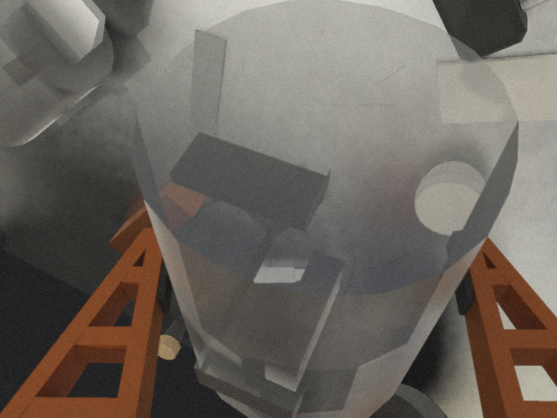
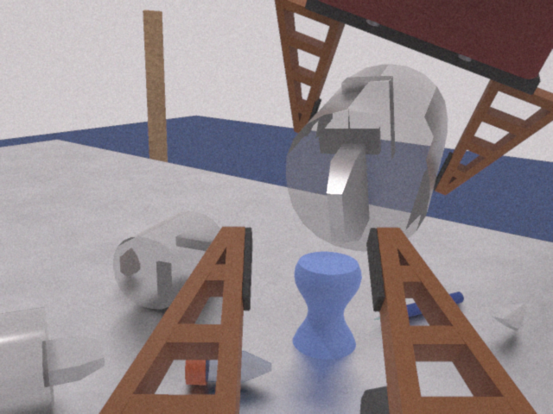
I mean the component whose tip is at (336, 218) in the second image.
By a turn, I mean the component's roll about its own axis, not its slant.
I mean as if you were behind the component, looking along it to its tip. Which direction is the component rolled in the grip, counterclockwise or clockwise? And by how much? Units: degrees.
Clockwise, 24°
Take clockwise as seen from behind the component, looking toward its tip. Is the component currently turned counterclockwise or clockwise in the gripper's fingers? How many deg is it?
Clockwise, 24°
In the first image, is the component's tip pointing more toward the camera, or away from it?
Away
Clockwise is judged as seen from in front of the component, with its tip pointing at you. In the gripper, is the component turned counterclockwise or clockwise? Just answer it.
Counterclockwise
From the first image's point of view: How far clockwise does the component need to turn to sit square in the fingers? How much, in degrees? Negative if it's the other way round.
-24
